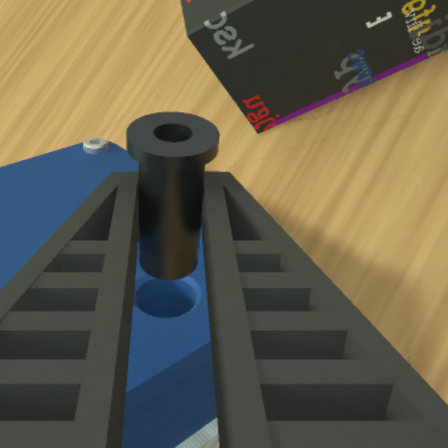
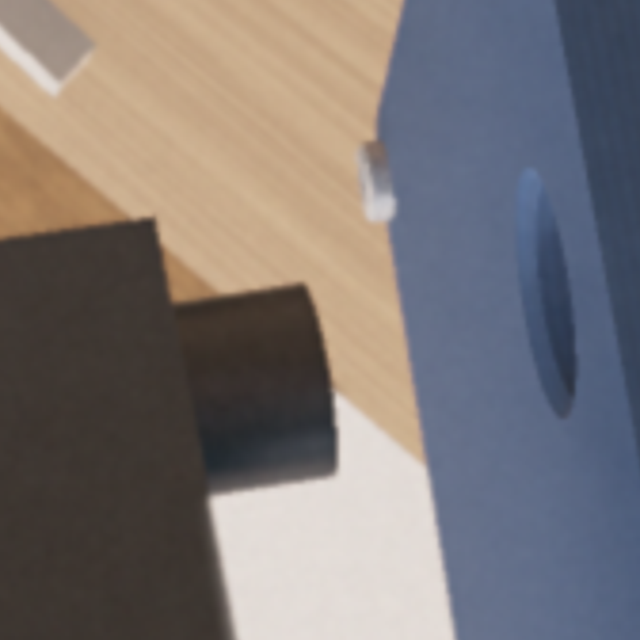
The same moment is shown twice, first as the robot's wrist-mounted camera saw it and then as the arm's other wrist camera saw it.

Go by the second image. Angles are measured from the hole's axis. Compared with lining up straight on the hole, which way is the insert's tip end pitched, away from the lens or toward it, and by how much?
Away from the lens, 5°
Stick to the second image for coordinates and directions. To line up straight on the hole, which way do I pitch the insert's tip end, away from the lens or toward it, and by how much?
Toward the lens, 5°
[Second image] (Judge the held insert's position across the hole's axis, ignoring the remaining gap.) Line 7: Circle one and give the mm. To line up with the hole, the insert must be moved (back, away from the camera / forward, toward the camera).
Back, away from the camera, 5.3 mm
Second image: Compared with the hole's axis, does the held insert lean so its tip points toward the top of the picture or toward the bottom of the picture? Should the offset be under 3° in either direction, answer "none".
none
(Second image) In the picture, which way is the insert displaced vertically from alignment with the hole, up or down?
Down
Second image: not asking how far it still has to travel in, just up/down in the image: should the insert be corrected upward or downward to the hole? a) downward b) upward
b
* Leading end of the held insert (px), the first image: [168, 259]
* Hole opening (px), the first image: [165, 293]
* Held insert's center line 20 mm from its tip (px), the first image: [172, 141]
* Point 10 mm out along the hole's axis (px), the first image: [165, 243]
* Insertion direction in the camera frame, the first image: [0.00, 0.88, 0.48]
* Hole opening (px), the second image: [544, 293]
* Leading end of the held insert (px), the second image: [317, 379]
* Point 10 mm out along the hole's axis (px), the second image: [331, 323]
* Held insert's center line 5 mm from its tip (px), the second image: [205, 397]
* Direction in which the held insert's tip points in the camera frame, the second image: [0.99, -0.15, 0.02]
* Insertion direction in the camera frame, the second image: [0.99, -0.14, -0.07]
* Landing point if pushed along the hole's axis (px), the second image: [575, 343]
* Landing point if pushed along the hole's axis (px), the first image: [168, 317]
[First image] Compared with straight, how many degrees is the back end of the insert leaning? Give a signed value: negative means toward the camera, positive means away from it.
-5°
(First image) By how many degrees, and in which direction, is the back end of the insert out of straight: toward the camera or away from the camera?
5°, toward the camera
